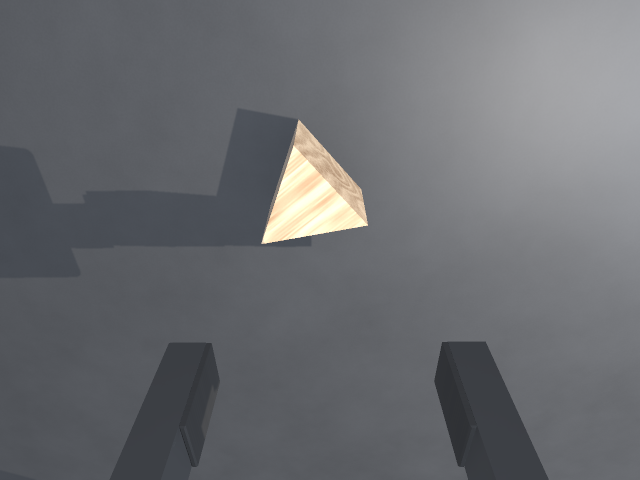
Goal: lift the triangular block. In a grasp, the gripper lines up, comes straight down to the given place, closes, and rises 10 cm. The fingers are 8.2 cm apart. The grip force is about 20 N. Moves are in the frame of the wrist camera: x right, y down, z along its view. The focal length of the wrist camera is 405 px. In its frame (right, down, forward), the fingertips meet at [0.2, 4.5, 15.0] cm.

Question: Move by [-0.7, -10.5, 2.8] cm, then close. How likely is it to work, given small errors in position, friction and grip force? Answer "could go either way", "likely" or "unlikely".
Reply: could go either way

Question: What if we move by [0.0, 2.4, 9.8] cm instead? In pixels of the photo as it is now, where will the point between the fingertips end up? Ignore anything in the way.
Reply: [323, 352]

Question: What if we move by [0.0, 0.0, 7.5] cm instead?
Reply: [324, 321]

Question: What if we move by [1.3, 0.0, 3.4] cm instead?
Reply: [354, 339]
